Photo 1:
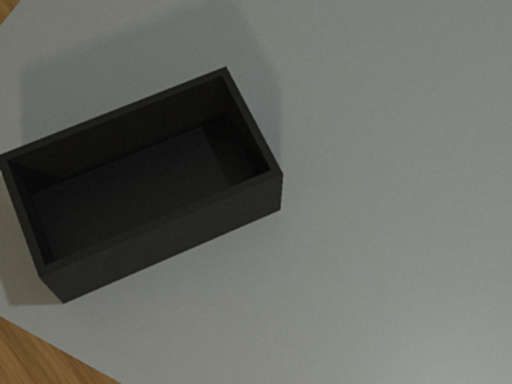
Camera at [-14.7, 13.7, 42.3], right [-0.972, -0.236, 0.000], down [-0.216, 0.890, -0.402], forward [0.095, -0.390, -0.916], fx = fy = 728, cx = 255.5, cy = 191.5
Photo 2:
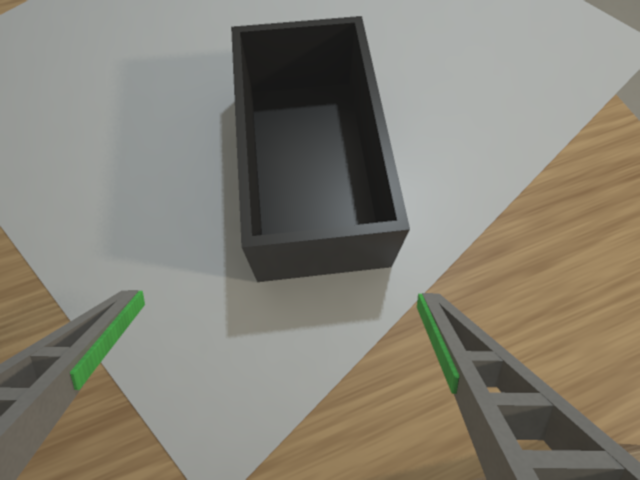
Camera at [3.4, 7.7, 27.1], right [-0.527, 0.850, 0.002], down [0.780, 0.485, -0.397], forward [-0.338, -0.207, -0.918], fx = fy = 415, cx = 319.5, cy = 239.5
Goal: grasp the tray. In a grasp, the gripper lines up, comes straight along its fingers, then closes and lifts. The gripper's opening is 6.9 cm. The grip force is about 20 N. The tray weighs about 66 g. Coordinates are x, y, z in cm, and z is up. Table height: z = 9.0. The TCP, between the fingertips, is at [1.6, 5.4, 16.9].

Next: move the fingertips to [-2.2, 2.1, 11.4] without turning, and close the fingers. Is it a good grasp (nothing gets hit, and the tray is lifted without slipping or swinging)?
No.

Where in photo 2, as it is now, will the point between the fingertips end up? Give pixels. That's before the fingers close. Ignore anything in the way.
[275, 217]

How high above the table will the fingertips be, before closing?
2.4 cm
